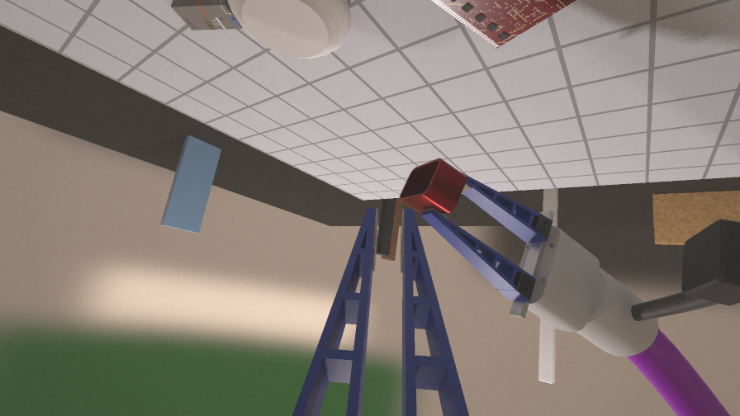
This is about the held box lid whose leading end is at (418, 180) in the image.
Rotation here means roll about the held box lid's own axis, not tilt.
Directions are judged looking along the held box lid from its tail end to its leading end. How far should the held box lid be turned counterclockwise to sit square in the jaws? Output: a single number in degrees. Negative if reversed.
-4.8
